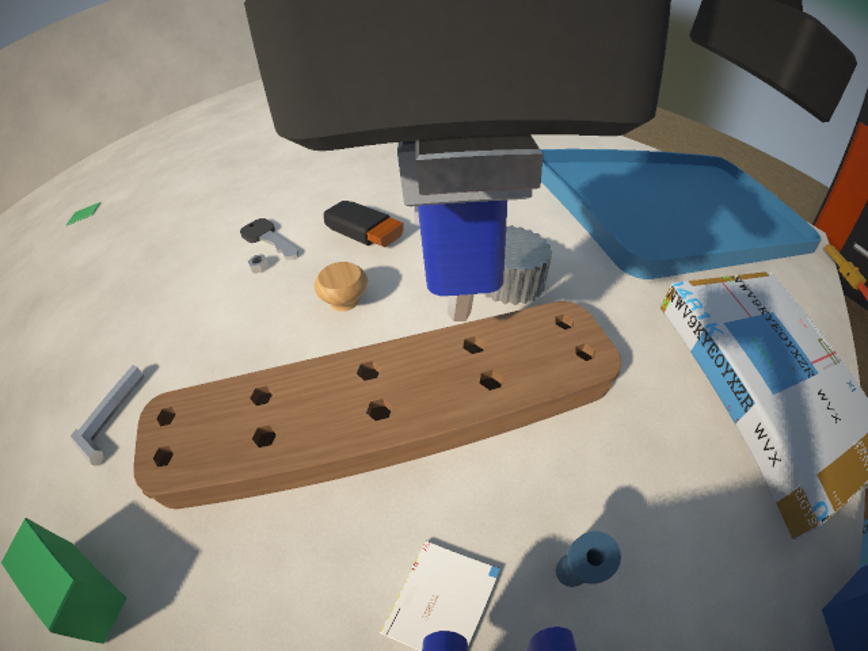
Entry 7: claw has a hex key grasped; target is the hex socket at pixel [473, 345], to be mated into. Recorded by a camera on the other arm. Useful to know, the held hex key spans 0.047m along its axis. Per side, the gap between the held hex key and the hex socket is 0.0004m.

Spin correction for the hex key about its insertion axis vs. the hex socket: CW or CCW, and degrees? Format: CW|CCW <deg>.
CCW 15.8
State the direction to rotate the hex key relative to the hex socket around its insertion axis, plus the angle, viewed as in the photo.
counterclockwise, 15.8°
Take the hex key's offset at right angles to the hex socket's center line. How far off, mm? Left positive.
6.2 mm
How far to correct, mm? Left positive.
-6.2 mm
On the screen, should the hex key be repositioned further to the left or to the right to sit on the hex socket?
It should be repositioned further to the right.
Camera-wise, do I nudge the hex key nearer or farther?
farther
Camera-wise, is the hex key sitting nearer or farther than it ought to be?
nearer
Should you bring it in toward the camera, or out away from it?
Out away from it
